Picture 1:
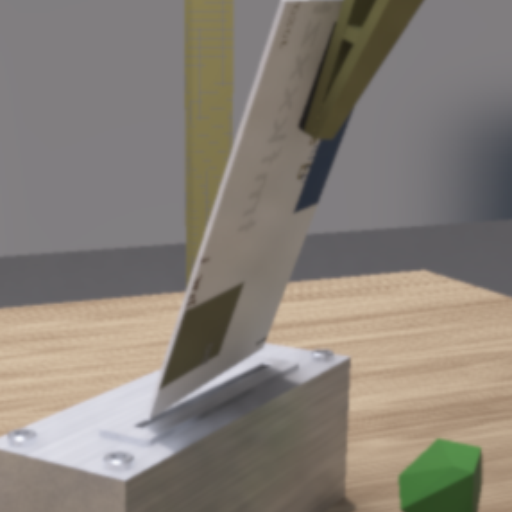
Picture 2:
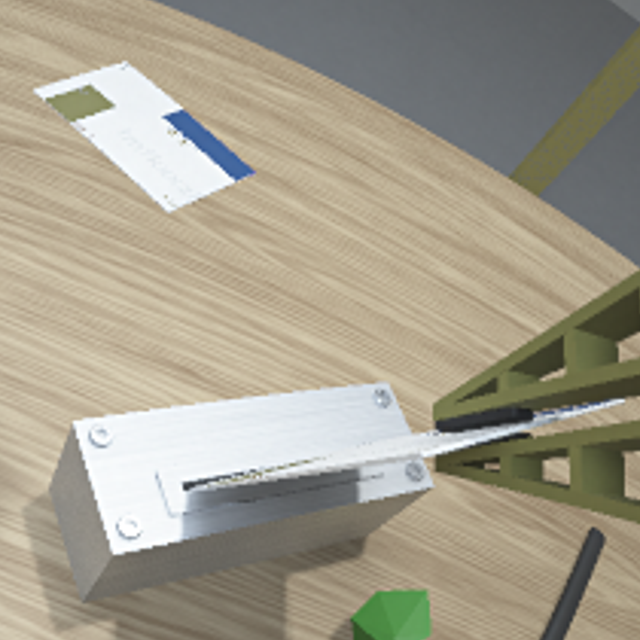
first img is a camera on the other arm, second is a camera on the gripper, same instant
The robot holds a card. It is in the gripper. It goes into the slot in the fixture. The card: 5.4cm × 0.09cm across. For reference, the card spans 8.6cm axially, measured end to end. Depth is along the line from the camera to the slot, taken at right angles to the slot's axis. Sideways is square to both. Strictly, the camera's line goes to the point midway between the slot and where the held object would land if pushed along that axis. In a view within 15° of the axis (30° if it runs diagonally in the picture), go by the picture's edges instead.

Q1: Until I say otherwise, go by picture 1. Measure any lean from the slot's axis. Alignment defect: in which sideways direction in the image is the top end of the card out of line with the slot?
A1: Right
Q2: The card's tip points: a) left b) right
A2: a
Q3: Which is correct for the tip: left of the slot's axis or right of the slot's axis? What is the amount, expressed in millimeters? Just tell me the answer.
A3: right, 0.2 mm
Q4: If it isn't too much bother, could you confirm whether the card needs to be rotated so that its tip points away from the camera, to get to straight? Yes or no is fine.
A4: No
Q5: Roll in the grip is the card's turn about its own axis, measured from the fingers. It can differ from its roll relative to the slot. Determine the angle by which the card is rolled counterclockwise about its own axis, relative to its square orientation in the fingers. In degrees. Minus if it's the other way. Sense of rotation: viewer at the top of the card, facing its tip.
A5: 16
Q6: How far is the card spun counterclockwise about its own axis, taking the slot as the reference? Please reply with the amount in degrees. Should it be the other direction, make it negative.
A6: 4
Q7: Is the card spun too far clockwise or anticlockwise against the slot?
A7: anticlockwise
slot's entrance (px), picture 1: (208, 392)
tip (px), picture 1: (209, 380)
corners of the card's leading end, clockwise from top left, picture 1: (148, 416), (257, 348), (260, 350), (151, 418)
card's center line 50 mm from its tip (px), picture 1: (281, 176)
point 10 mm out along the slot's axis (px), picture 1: (208, 349)
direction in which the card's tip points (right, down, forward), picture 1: [-0.29, 0.82, 0.49]
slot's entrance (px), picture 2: (279, 470)
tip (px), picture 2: (284, 465)
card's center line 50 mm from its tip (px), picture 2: (406, 445)
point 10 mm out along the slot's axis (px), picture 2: (295, 452)
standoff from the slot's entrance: 2.8 mm
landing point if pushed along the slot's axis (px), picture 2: (279, 470)
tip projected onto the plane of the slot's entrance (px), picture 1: (209, 392)
